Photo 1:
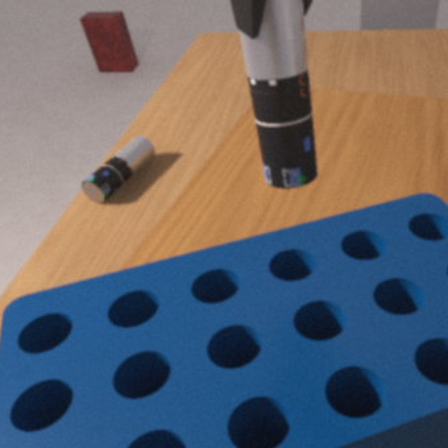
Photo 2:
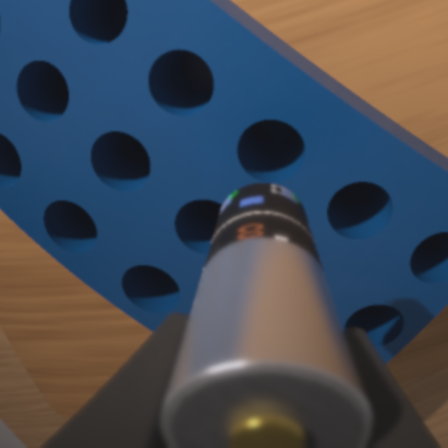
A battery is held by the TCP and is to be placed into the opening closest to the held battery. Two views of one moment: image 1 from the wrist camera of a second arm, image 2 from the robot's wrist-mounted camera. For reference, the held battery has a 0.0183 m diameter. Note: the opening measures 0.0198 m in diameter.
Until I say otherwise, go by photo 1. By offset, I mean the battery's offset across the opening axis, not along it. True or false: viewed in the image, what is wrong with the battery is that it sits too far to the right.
True

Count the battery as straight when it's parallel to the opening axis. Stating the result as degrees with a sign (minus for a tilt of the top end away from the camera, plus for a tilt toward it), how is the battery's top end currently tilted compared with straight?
-7°

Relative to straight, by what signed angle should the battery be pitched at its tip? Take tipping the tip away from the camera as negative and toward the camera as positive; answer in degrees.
-7°

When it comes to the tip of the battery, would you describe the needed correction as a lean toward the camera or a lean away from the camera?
Away

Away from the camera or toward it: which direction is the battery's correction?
Away from the camera.

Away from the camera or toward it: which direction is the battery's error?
Toward the camera.

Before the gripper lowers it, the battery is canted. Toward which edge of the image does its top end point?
Left

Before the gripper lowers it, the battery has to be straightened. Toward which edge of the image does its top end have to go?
Right
